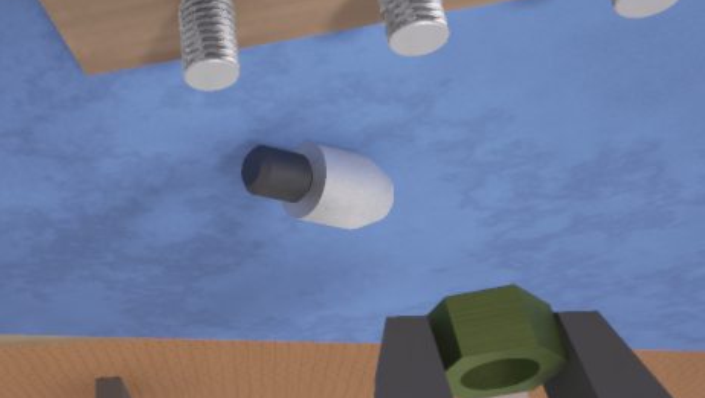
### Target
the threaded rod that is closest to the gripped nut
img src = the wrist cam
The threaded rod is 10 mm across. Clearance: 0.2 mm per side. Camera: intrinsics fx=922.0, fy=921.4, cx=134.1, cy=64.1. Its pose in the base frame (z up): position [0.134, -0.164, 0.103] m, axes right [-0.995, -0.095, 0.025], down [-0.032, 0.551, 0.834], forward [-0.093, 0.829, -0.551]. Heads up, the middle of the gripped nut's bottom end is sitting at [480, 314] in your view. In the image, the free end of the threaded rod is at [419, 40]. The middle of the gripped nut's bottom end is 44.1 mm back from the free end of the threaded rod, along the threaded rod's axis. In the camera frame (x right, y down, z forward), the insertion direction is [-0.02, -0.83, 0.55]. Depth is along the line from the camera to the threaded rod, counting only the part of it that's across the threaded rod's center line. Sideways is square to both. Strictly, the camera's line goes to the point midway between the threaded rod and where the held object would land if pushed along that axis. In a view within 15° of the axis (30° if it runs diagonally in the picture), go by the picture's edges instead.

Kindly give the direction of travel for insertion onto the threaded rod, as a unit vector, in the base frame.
[0.00, 0.00, -1.00]
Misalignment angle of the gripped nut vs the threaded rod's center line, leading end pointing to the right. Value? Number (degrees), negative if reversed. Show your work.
Leading end at [480, 314]
10 mm back along its center line: [503, 385]
If it were straight, that would be at [497, 389]
The difference has a component of 6.5 px to the right
At about 8.0 px/mm, that's 6.5 / 8.0 = 0.8 mm
Its back end leans asin(0.8 / 10) = 5° that way, so its leading end points to the left
Answer: -5
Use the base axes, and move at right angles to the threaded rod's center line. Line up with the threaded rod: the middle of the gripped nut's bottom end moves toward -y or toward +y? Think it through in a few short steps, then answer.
Move to the right ≈ 0.6 mm, along [-0.89, -0.45, 0.00]
Move further from the camera ≈ -3.1 mm, along [-0.45, 0.89, 0.00]
y: 0.6 × -0.45 + -3.1 × 0.89 = -3.0 mm
Answer: -y
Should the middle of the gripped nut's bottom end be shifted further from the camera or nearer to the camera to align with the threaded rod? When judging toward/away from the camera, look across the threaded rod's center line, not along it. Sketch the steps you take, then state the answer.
Leading end at [480, 314], threaded rod at [419, 40]
Gap along the axis ≈ 44.1 mm
Pushed straight on, it lands at [417, 51]
Its miss has a component of 10.3 px further from the camera
Scale that way ≈ 3.29 px/mm
Offset = 10.3 / 3.29 = 3.1 mm
Answer: Nearer
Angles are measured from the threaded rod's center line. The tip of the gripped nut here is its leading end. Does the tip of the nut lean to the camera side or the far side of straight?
It leans to the far side, by 6°.
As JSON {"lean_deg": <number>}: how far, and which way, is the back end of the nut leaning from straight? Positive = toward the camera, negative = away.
{"lean_deg": 6}
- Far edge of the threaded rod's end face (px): [422, 55]
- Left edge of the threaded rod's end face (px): [389, 47]
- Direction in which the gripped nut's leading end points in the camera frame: [-0.06, -0.75, 0.66]
